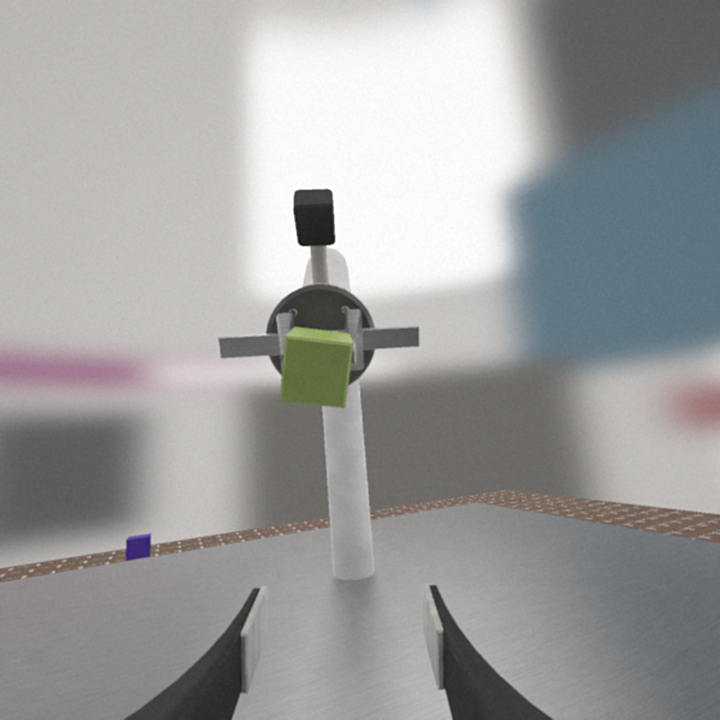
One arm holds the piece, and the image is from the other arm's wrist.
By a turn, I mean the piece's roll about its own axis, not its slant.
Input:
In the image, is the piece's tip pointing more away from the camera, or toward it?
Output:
Toward
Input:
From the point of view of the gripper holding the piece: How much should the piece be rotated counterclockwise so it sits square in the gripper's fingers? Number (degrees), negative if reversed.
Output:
-10
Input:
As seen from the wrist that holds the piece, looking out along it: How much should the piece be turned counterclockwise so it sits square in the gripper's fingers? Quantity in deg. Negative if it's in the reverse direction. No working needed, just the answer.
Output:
-10
